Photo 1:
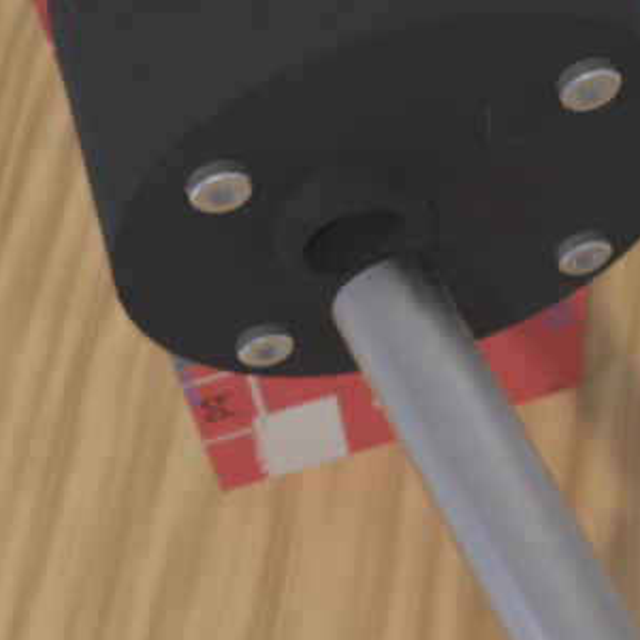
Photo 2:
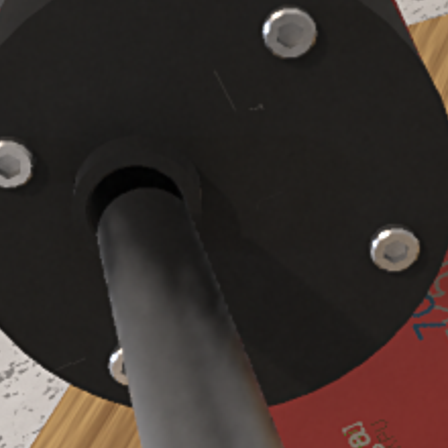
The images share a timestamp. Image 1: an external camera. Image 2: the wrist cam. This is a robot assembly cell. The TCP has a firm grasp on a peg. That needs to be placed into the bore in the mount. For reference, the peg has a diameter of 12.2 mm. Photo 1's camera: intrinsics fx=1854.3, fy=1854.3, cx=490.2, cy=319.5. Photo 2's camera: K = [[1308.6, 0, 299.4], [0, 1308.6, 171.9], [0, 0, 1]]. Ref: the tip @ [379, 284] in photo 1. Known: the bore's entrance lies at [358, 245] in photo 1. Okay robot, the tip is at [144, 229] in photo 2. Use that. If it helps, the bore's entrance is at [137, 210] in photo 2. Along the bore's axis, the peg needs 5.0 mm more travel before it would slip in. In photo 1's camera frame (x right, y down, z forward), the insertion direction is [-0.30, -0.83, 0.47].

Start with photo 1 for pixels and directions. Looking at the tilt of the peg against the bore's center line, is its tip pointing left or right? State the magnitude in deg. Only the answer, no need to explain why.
Left, 9.0°
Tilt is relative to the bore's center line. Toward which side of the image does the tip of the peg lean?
Left
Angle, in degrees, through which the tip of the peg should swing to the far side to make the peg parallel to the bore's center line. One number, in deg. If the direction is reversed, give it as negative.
-0.3
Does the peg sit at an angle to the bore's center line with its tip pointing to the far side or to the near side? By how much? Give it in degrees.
Far side, 0.3°
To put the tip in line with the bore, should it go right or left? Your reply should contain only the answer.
Left
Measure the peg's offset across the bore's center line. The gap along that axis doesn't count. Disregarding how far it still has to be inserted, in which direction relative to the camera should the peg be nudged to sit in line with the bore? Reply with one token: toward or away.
toward
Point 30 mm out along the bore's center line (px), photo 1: [438, 486]
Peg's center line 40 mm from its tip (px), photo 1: [549, 594]
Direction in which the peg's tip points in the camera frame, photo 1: [-0.45, -0.77, 0.46]
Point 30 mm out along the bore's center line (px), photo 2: [131, 332]
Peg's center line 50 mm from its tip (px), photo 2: [207, 434]
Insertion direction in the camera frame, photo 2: [-0.09, -0.42, 0.90]
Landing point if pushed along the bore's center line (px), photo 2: [145, 212]
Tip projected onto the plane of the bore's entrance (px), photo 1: [366, 246]
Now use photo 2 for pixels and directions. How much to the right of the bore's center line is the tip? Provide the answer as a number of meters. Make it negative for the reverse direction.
0.0011
